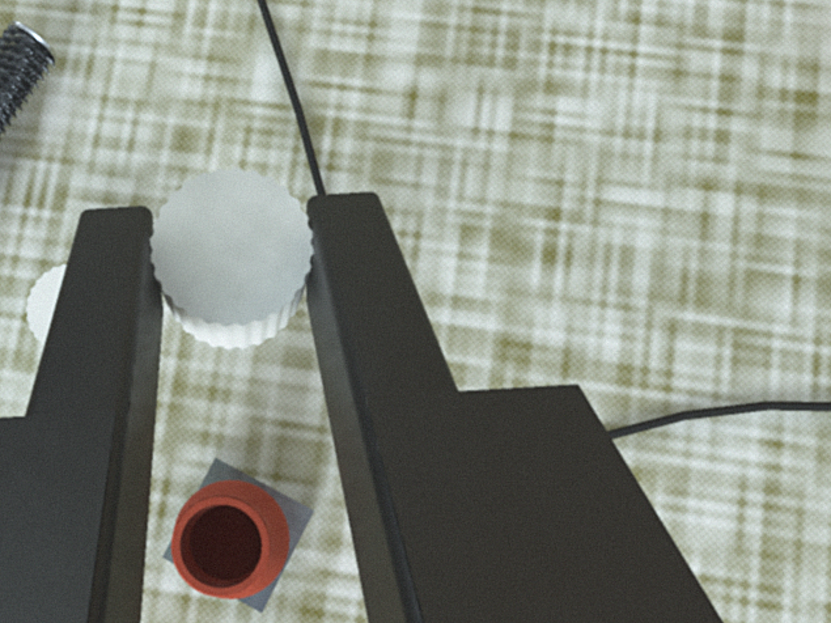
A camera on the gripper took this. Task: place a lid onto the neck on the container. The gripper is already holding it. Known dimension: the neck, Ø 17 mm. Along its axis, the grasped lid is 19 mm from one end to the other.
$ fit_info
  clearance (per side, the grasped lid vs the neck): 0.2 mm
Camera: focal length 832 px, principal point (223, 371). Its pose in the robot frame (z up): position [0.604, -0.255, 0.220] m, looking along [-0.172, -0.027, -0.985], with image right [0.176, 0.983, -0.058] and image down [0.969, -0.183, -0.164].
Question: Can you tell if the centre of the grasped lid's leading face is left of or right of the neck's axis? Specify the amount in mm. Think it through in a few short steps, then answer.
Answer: Leading end at (233, 279), neck at (220, 545)
Gap along the axis ≈ 10.1 mm
Pushed straight on, it lands at (236, 294)
Its miss has a component of 15.4 px right
Scale that way ≈ 5.76 px/mm
Offset = 15.4 / 5.76 = 2.7 mm
=> 2.7 mm right
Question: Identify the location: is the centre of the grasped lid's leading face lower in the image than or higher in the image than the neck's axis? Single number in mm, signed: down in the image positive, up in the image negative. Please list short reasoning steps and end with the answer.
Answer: Leading end at (233, 279), neck at (220, 545)
Gap along the axis ≈ 10.1 mm
Pushed straight on, it lands at (236, 294)
Its miss has a component of 250.6 px up in the image
Scale that way ≈ 5.74 px/mm
Offset = 250.6 / 5.74 = 43.7 mm
=> -43.7
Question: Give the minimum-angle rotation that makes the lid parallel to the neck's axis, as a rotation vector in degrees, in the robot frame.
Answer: [2, -2, 0]
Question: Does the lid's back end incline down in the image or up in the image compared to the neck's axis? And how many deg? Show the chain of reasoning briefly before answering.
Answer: Leading end at (233, 279)
10 mm back along its center line: (232, 262)
If it were straight, that would be at (230, 261)
The difference has a component of 1.4 px down in the image
At about 6.27 px/mm, that's 1.4 / 6.27 = 0.2 mm
Its back end leans asin(0.2 / 10) = 1° that way, so its leading end points up in the image
=> 1 degree down
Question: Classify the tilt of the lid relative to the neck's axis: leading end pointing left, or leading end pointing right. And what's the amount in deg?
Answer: 2 degrees left
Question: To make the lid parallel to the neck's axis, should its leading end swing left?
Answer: No
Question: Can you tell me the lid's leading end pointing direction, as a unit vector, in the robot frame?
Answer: [-0.03, -0.03, -1.00]
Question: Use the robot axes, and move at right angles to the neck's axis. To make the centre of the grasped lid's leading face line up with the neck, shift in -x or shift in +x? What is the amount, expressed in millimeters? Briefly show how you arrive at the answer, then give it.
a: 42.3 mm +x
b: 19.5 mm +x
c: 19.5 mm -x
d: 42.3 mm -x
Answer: Move right ≈ -2.7 mm, along [0.18, 0.98, 0.00]
Move down in the image ≈ 43.7 mm, along [0.98, -0.18, 0.00]
x: -2.7 × 0.18 + 43.7 × 0.98 = 42.3 mm
=> a
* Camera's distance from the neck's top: 14.4 cm
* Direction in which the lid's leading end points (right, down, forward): [0.03, 0.14, 0.99]
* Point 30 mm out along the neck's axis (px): (207, 555)
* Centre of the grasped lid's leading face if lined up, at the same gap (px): (216, 548)
